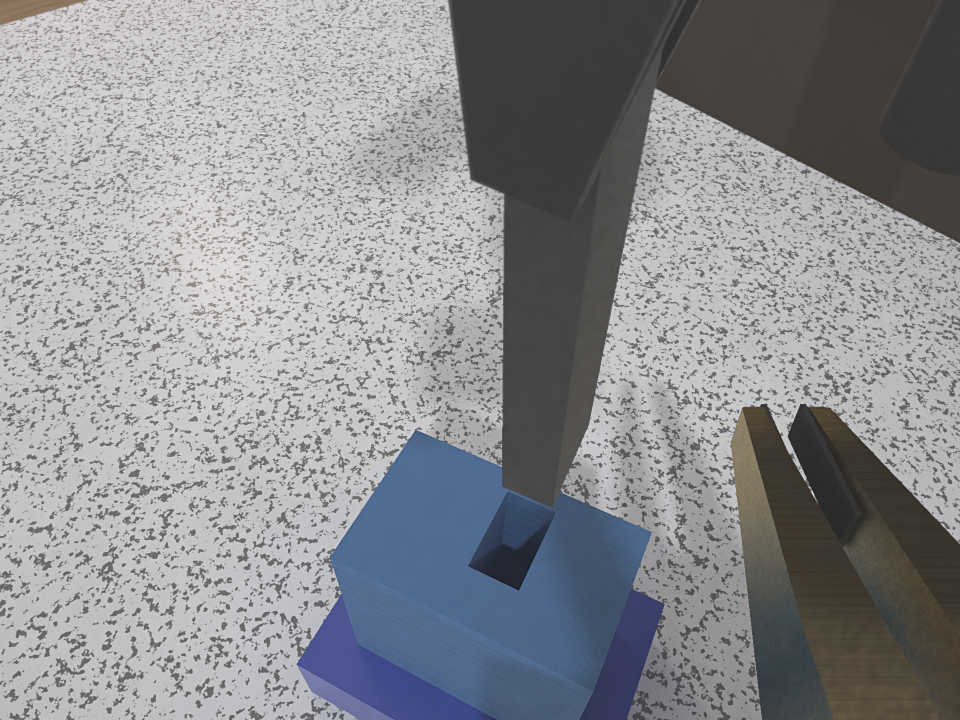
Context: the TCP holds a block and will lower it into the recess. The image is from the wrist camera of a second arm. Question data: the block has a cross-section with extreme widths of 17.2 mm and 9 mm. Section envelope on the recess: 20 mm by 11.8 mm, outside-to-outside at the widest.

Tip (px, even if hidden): (546, 456)
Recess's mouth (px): (513, 538)
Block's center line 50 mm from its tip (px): (569, 246)
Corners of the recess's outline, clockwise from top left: (507, 491), (555, 512), (518, 590), (467, 566)
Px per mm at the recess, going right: 4.6
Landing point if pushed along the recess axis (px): (529, 556)
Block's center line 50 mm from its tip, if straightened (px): (585, 226)
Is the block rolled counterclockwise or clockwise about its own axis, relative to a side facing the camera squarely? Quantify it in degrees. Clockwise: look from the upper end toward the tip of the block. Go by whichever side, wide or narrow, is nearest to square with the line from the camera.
Clockwise, 16.4°
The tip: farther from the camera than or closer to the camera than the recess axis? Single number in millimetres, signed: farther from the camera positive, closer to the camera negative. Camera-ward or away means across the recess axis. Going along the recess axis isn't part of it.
-3.4
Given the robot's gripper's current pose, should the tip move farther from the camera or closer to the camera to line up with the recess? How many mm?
Farther, 3.4 mm
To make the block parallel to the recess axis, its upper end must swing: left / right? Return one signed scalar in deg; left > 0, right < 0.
-1.8
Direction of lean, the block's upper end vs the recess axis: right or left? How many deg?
Left, 1.8°
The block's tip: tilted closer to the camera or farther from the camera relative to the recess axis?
Farther
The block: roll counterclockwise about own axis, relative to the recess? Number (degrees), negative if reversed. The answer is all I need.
1.1
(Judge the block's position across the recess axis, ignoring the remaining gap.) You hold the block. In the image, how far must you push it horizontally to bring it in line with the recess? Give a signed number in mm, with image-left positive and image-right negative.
+4.0 mm
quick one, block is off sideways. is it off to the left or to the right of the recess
to the right
